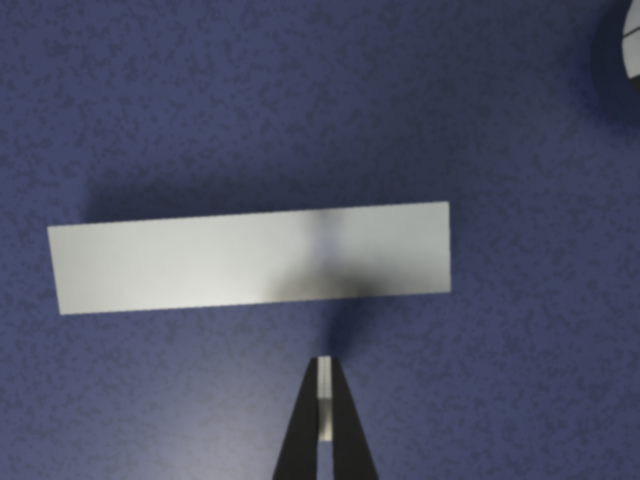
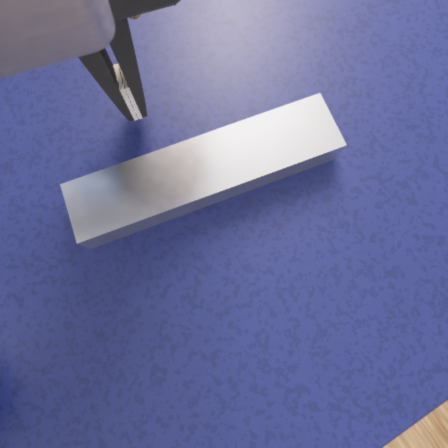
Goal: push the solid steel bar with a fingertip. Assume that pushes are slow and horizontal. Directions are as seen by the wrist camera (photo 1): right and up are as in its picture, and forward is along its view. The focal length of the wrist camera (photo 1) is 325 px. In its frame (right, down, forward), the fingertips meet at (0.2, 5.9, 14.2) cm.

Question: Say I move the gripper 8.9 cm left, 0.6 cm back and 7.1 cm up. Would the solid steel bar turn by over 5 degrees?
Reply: Yes
